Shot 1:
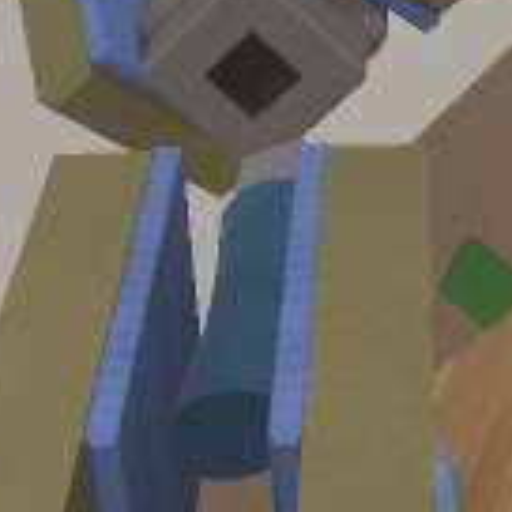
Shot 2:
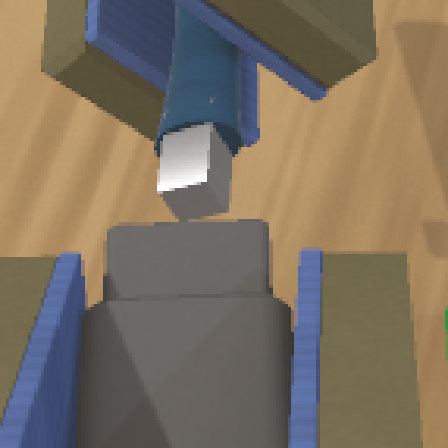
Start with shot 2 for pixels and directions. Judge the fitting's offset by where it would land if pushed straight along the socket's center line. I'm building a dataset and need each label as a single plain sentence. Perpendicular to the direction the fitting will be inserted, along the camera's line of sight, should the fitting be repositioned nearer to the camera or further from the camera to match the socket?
It should be repositioned nearer to the camera.
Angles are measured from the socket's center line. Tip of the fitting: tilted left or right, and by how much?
Left by 3.6°
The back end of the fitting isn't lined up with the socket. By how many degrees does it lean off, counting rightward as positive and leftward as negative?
+3.6°
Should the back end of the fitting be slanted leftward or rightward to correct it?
It should be slanted leftward.
